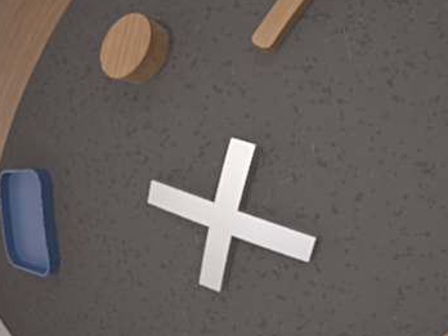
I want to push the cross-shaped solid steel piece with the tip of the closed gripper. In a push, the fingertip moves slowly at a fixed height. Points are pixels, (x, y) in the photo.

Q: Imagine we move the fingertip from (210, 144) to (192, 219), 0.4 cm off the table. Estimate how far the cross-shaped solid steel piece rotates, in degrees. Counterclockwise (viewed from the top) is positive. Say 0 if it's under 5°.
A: 21
